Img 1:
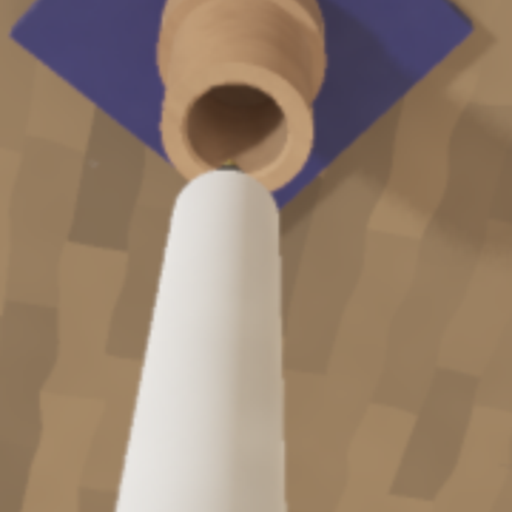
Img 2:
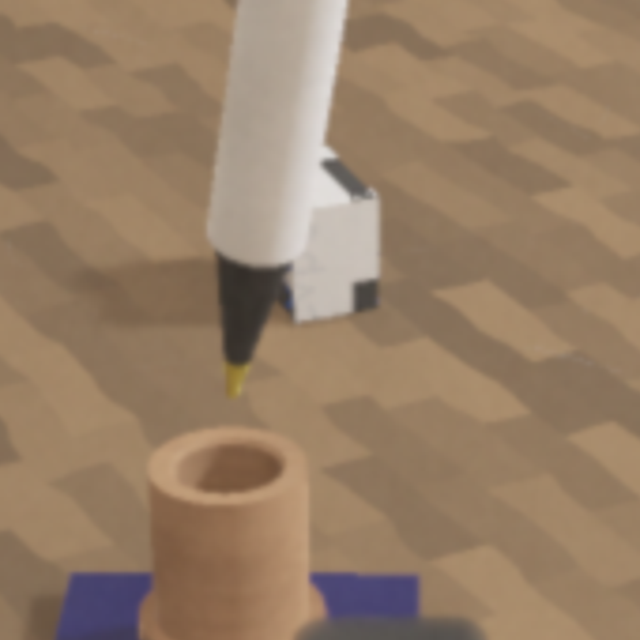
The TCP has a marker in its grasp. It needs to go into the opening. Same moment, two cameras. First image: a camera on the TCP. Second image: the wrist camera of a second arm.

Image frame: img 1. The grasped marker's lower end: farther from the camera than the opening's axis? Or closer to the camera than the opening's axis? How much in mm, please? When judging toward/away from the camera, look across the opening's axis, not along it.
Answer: Closer, 0.5 mm

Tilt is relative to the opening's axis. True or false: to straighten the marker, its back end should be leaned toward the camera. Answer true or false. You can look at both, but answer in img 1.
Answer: false

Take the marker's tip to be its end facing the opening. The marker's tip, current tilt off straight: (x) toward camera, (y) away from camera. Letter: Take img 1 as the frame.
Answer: y
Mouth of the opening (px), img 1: (237, 132)
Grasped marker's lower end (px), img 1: (230, 164)
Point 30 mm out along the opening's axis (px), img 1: (229, 252)
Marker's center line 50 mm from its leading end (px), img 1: (220, 293)
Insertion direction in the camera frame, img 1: [-0.06, -0.63, 0.78]
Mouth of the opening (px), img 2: (227, 465)
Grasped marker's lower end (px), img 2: (231, 396)
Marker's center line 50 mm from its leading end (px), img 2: (283, 60)
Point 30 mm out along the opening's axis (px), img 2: (221, 250)
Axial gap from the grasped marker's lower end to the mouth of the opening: 9.9 mm
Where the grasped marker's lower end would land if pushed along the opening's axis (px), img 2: (233, 465)
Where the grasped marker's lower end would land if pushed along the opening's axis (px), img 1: (233, 128)
